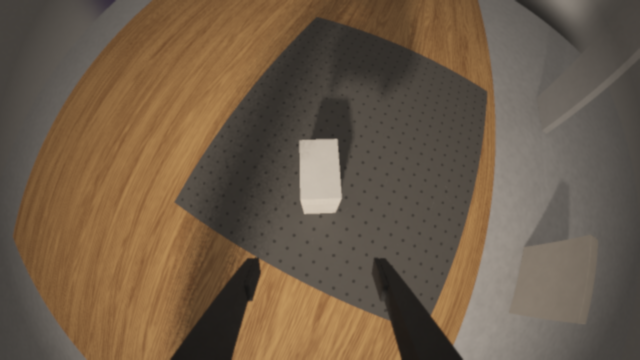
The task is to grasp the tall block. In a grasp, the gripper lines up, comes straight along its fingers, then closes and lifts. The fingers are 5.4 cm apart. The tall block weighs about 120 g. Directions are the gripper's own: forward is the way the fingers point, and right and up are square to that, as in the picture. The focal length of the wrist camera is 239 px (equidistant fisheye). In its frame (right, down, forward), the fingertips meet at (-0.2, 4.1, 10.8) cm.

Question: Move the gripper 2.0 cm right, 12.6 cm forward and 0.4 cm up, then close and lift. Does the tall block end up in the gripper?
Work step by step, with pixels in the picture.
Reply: Open fingertips: (308, 180) and (365, 181)
Their height above the table: 4.7 cm
Way in: a finger hits the tall block at (307, 195).
Answer: No

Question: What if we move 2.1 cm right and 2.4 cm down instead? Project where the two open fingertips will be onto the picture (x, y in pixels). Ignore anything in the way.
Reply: (305, 301) and (403, 296)

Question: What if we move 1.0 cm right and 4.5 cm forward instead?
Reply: (289, 223) and (373, 223)

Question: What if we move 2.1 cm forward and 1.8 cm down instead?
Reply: (270, 267) and (362, 268)

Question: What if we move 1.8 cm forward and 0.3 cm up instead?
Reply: (266, 241) and (366, 241)
